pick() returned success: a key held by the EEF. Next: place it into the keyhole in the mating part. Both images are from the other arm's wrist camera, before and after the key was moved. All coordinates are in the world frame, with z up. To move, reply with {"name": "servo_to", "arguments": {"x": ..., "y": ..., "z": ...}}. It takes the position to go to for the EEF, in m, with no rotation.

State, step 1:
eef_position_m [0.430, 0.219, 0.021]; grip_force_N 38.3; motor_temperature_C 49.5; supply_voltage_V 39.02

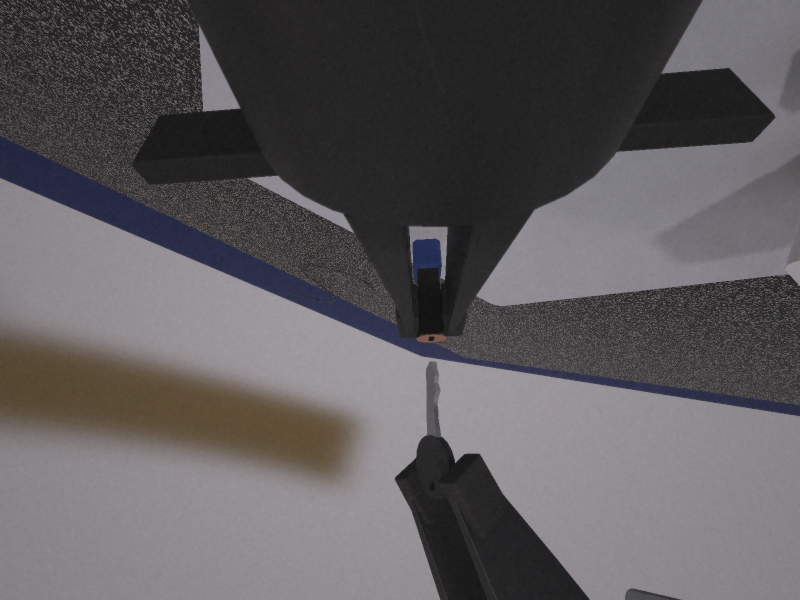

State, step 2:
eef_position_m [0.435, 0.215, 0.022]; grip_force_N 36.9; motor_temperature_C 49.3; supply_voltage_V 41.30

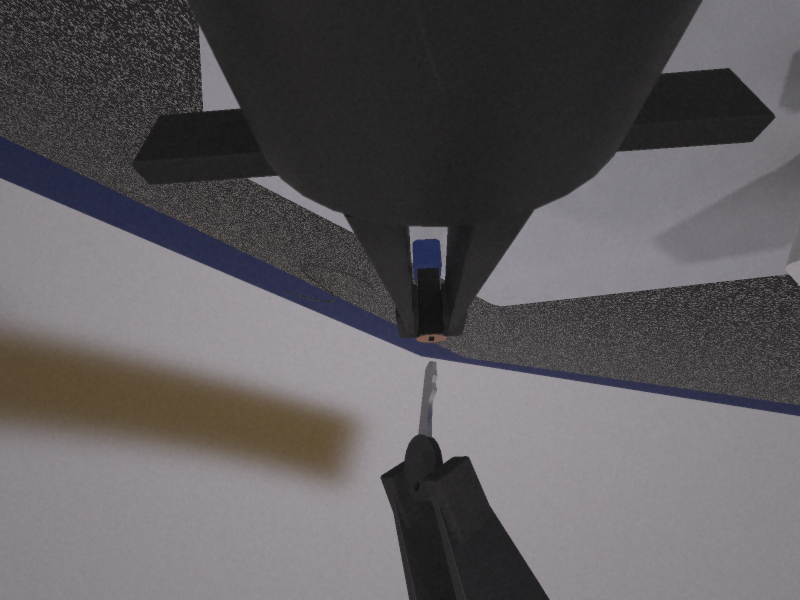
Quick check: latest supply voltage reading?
41.30 V
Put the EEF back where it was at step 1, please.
{"name": "servo_to", "arguments": {"x": 0.430, "y": 0.219, "z": 0.021}}
